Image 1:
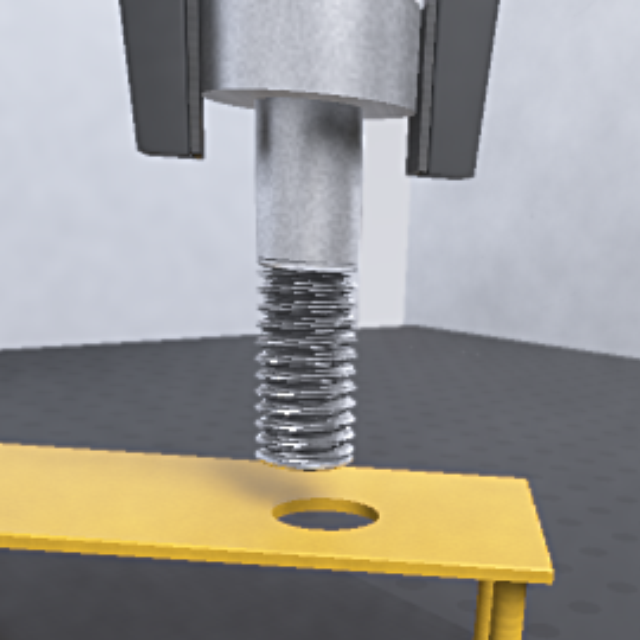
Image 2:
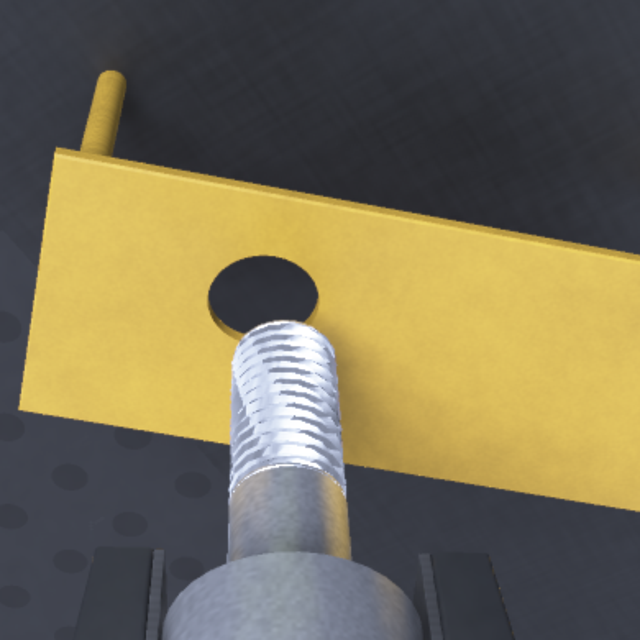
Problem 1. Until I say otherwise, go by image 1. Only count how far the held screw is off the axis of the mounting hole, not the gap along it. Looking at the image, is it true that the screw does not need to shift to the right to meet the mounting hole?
No
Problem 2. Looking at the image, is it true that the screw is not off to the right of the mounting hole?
Yes
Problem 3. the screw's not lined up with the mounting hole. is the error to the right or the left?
to the left
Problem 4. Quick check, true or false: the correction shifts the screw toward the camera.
True
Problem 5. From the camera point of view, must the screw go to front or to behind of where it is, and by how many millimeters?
To front, 5 mm
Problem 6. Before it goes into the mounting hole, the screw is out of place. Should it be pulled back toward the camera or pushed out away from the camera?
Pulled back
